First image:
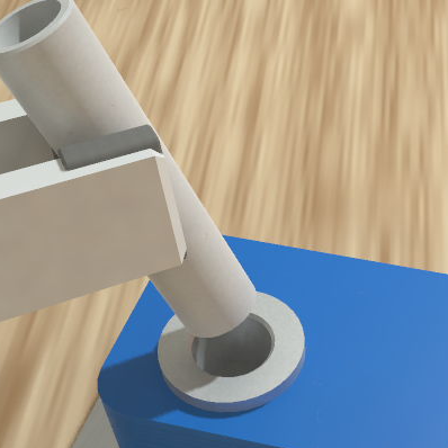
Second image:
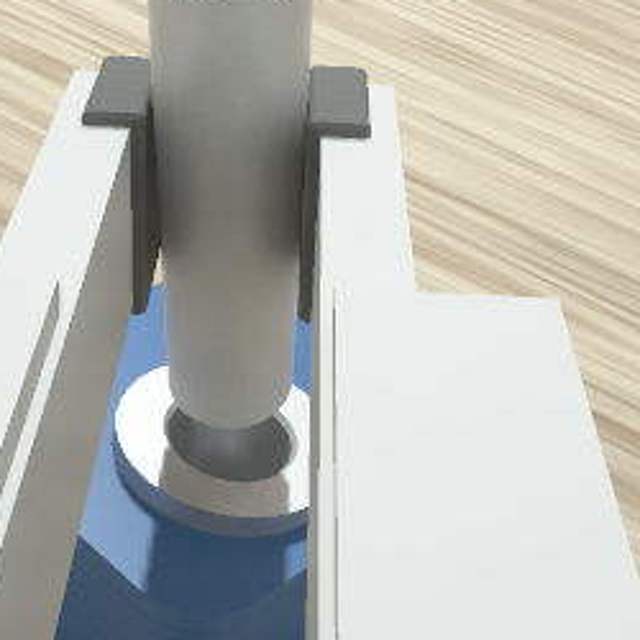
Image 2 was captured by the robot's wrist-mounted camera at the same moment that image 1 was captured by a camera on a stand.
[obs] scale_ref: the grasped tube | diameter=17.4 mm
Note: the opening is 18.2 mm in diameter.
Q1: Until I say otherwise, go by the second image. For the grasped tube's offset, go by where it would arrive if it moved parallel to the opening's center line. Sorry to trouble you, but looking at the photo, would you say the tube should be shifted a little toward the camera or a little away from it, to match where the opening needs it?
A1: away
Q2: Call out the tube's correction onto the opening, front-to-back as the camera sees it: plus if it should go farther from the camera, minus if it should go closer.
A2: +0.7 mm
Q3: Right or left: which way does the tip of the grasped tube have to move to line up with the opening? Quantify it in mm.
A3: 2.1 mm right
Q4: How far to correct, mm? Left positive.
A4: -2.1 mm
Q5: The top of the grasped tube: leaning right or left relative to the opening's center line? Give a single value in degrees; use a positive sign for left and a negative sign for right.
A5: 9
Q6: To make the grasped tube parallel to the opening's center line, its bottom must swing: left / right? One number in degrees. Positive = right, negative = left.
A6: -9
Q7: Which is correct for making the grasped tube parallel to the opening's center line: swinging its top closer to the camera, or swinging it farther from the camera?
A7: farther
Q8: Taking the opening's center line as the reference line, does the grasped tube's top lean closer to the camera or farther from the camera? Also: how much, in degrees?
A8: 18 deg closer
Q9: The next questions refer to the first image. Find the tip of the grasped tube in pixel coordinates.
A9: (220, 307)
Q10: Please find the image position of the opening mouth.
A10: (231, 343)
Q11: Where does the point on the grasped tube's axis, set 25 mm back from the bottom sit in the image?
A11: (164, 225)
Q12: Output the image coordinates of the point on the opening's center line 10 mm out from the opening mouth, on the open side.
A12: (225, 314)
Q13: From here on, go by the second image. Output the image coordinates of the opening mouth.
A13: (231, 433)
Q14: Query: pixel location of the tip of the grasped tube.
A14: (230, 375)
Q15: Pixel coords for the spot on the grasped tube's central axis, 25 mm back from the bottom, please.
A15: (230, 256)
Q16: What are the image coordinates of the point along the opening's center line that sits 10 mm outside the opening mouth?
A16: (245, 378)
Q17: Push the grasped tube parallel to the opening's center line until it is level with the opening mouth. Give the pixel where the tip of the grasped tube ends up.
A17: (215, 432)
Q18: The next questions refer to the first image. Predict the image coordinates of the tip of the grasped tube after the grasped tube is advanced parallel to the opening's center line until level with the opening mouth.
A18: (225, 337)
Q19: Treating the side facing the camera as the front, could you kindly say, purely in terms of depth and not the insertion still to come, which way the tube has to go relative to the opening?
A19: Toward the front
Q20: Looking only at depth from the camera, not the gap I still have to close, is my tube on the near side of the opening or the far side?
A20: It's on the far side.
